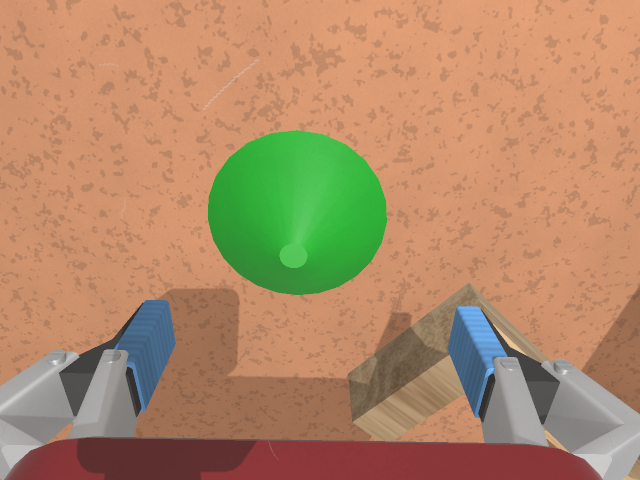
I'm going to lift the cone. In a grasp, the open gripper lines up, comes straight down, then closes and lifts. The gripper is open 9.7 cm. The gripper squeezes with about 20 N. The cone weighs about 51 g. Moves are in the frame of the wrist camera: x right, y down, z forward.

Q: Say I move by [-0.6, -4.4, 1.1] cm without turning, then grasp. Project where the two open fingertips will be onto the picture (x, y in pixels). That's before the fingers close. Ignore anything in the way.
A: [167, 198] and [426, 204]

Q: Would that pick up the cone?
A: No

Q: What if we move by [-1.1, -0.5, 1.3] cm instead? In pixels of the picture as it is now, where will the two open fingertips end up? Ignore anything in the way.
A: [154, 303] and [410, 308]

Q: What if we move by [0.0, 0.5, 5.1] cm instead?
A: [211, 311] and [416, 315]

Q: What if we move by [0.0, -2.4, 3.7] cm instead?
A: [202, 251] and [424, 256]

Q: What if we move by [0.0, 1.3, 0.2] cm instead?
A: [174, 357] and [449, 362]

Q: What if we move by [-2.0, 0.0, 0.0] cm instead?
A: [115, 323] and [394, 328]

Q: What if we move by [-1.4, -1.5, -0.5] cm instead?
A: [124, 281] and [413, 287]
